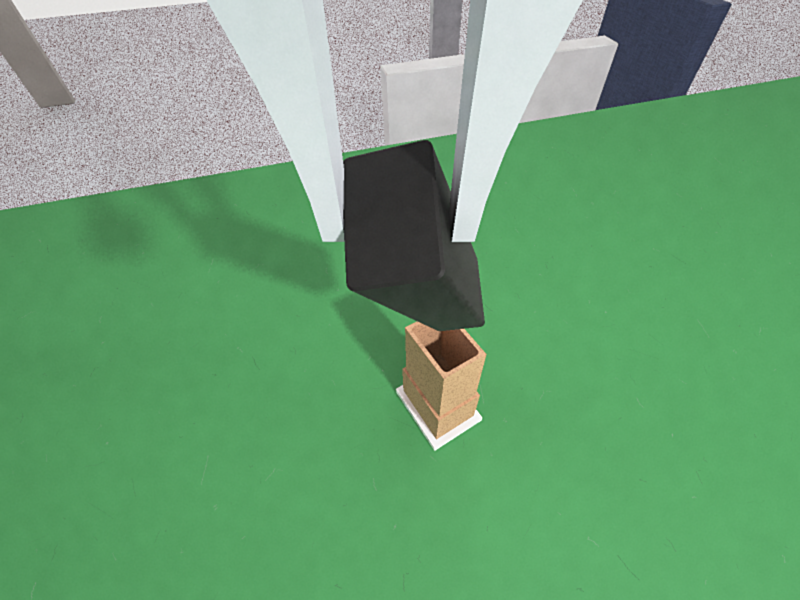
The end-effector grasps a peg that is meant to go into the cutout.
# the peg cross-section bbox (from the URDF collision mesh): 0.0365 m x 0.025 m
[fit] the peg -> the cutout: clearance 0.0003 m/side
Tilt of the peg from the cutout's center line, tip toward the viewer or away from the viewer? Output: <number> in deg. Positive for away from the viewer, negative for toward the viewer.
31
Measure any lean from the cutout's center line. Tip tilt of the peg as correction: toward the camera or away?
As correction, the tip should be tilted 31° toward the camera.
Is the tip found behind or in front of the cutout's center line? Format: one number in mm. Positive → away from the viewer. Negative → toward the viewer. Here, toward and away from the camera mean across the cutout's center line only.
-3.7
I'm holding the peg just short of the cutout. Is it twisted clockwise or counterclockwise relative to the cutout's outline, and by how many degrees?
Clockwise, 32 degrees.
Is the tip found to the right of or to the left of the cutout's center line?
right
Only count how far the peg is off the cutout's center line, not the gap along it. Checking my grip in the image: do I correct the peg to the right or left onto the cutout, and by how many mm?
Left, 3.4 mm
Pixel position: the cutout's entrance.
(444, 340)
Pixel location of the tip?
(456, 293)
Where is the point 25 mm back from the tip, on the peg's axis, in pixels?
(447, 283)
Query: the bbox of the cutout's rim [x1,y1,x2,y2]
[410, 311, 480, 373]
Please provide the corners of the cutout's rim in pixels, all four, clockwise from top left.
(410, 328), (444, 311), (480, 353), (445, 373)
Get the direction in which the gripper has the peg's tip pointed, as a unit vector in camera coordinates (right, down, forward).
[0.28, 0.18, 0.94]
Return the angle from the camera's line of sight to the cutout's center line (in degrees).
34
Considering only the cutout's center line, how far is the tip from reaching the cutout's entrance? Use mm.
49.3 mm
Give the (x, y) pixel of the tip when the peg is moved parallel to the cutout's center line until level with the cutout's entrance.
(449, 346)
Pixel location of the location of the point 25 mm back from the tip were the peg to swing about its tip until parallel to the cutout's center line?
(460, 258)
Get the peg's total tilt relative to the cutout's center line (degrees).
33
